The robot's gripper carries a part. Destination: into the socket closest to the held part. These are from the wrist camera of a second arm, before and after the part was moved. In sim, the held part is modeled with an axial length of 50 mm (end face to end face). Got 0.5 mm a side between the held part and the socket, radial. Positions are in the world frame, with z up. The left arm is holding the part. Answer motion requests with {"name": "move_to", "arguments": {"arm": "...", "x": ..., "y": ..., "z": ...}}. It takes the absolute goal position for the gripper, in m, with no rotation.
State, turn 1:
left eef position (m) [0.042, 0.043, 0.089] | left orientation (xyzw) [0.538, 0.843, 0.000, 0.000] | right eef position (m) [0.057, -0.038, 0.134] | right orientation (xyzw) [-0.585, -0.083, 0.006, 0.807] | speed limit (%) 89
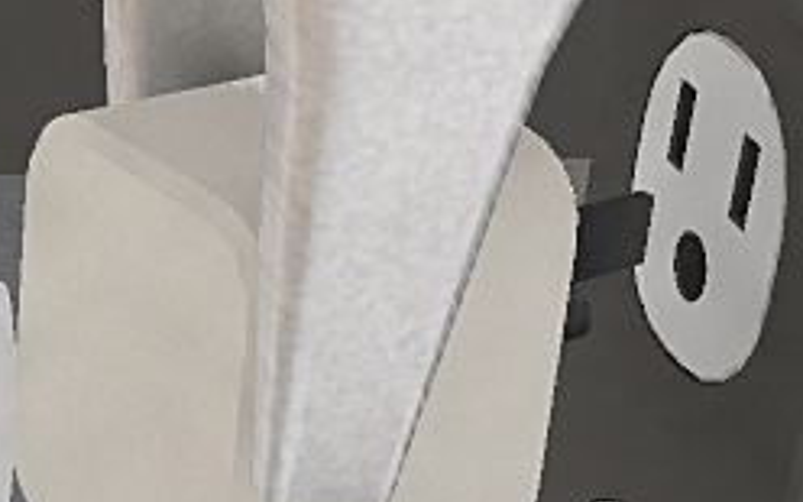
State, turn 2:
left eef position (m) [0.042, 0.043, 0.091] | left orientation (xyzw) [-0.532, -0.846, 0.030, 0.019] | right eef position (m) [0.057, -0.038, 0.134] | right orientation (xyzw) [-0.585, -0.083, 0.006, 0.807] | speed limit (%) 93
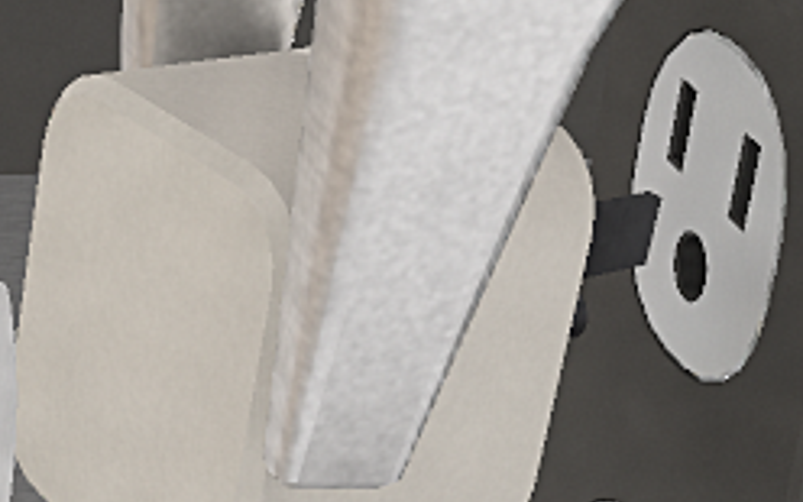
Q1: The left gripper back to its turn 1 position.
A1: {"name": "move_to", "arguments": {"arm": "left", "x": 0.042, "y": 0.043, "z": 0.089}}
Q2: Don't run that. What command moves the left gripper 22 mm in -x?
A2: {"name": "move_to", "arguments": {"arm": "left", "x": 0.020, "y": 0.043, "z": 0.091}}
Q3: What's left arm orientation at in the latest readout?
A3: [-0.532, -0.846, 0.030, 0.019]
